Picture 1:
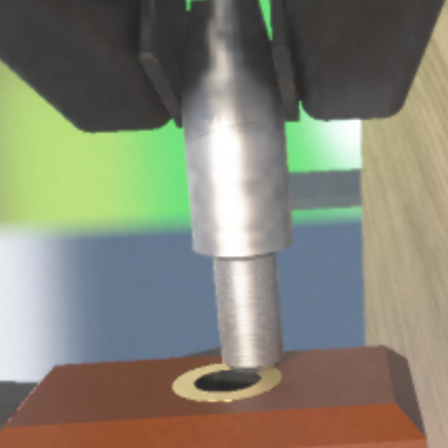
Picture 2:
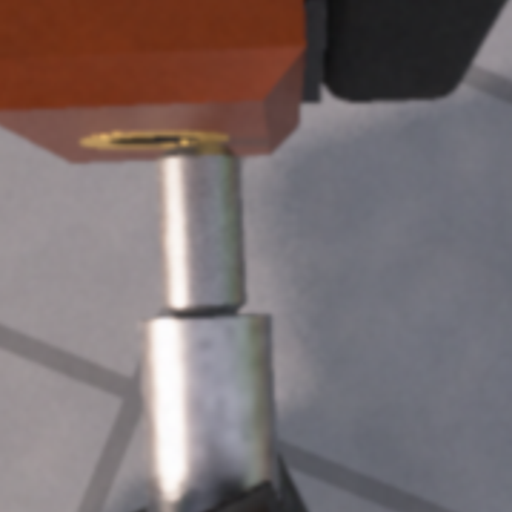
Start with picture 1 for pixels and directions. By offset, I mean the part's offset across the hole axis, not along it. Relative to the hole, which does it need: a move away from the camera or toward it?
toward
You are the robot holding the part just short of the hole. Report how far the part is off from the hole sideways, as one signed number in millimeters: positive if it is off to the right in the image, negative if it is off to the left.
+2.4 mm
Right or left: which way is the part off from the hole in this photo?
It's off to the right.
